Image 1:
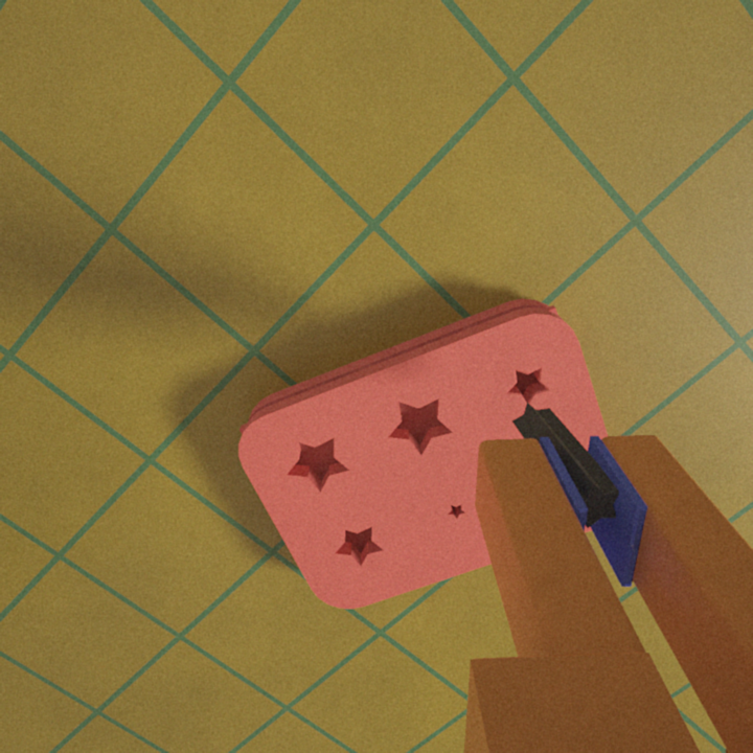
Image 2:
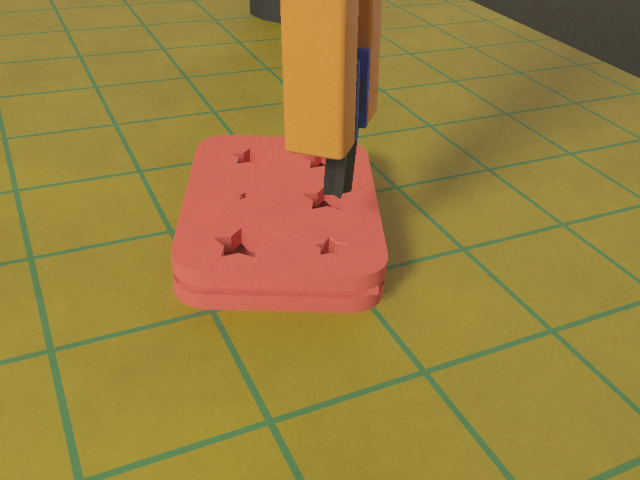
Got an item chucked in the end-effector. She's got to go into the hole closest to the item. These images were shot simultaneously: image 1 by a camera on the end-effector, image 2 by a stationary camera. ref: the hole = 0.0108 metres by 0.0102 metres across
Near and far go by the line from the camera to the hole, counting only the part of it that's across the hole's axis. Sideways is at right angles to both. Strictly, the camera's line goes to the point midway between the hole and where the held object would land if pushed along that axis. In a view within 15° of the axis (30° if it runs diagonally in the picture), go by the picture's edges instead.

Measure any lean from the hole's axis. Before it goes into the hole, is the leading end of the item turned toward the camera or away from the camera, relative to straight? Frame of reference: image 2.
away

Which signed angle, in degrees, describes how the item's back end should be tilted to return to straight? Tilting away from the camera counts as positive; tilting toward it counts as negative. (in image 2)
+4°

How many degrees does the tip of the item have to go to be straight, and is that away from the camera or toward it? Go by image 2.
4°, toward the camera

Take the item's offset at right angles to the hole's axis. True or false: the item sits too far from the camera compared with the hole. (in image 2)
True

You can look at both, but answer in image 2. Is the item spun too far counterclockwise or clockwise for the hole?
Clockwise
